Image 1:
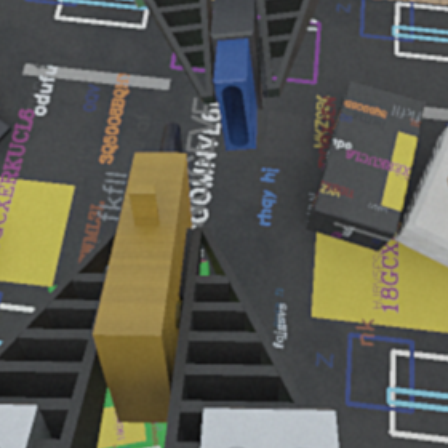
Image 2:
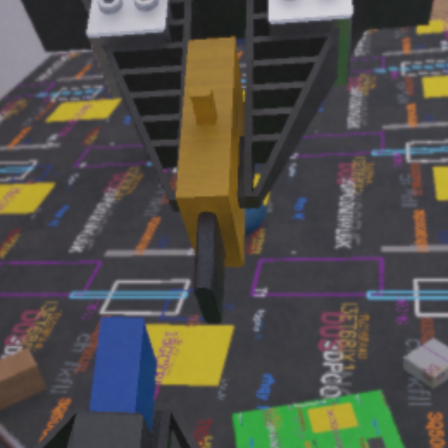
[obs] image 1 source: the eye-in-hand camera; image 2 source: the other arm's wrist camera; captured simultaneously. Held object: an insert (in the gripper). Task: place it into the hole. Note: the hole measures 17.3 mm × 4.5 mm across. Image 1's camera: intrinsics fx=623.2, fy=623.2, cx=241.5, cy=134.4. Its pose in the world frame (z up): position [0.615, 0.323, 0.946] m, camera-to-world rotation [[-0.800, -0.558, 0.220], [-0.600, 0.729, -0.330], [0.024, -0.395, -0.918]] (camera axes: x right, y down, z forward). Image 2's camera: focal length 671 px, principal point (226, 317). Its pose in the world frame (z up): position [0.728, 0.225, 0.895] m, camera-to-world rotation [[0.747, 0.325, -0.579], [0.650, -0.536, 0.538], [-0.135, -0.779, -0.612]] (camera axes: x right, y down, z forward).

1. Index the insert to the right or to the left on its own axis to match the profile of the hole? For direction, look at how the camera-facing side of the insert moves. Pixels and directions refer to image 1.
Left
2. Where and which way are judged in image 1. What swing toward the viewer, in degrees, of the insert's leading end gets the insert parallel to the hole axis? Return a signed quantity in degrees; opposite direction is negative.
0
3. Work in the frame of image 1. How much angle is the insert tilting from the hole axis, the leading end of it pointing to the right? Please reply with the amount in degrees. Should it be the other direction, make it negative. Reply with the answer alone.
0
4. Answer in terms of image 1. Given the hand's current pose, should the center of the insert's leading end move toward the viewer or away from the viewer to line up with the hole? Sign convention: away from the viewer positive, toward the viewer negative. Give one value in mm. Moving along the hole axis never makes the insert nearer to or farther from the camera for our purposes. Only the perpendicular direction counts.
-5
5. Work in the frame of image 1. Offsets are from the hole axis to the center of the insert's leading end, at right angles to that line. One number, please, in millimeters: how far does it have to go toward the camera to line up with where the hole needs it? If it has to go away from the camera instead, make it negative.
+5 mm
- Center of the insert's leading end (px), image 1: (174, 150)
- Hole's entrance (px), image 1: (235, 117)
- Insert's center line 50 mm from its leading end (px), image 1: (140, 366)
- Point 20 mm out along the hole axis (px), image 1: (232, 180)
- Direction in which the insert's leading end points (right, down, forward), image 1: [0.02, -0.64, 0.77]
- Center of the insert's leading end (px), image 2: (208, 307)
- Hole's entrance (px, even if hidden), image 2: (131, 339)
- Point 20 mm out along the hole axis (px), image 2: (141, 241)
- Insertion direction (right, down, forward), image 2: [-0.04, 0.91, -0.41]
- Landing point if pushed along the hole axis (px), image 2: (206, 345)
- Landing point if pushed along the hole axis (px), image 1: (178, 127)
